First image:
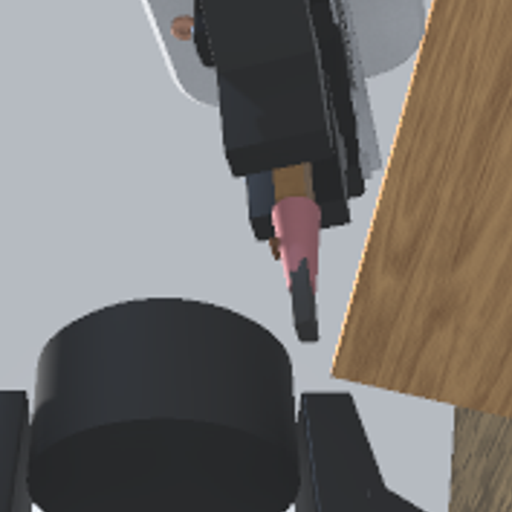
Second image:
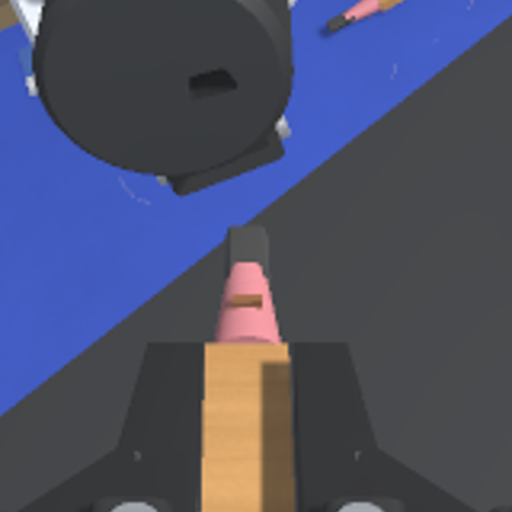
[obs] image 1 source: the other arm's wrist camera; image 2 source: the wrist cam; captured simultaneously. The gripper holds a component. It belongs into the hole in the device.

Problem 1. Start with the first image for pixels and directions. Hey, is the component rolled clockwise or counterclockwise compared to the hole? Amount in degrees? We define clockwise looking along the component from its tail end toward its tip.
clockwise, 17.0°
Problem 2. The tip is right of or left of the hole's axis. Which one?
right
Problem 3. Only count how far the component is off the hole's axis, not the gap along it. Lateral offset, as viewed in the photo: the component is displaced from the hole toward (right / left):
Right
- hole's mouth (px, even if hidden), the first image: (180, 390)
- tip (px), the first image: (306, 332)
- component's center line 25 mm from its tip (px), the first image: (294, 186)
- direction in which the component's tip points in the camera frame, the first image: [0.01, 0.81, -0.59]
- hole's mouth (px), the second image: (210, 83)
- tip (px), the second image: (246, 233)
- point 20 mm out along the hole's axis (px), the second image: (206, 197)
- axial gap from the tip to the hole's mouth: 8.3 mm
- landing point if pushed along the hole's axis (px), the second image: (246, 187)
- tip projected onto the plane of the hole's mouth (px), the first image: (310, 388)
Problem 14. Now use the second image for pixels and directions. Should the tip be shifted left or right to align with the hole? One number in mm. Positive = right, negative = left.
-4.4
